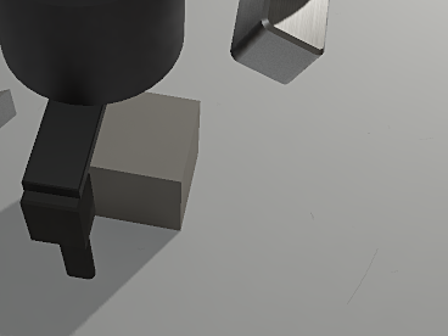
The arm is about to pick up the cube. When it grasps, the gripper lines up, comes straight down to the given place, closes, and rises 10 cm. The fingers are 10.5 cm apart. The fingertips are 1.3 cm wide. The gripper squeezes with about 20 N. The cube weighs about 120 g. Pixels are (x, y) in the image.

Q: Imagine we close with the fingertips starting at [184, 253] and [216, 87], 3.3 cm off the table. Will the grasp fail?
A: Yes
